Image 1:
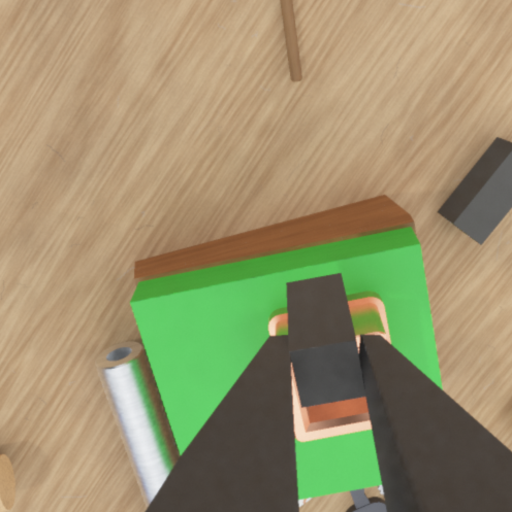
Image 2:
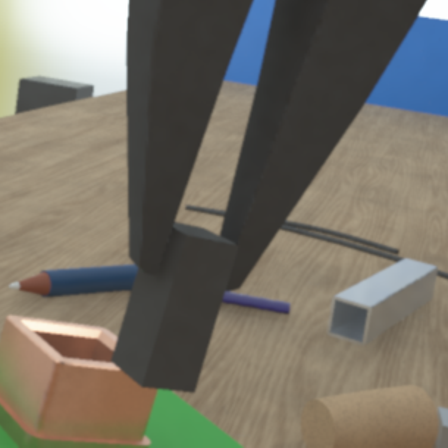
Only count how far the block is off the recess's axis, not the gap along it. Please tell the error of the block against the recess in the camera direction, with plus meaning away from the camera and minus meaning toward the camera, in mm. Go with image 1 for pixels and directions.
-31 mm
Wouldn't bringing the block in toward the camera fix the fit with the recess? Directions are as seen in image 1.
No
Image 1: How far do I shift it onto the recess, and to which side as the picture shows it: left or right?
2 mm to the right
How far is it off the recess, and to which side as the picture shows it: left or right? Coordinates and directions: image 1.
2 mm to the left
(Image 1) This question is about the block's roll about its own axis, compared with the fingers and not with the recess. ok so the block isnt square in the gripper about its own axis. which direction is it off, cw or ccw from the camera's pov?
ccw
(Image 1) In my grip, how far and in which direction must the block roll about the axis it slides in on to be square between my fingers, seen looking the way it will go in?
11° clockwise
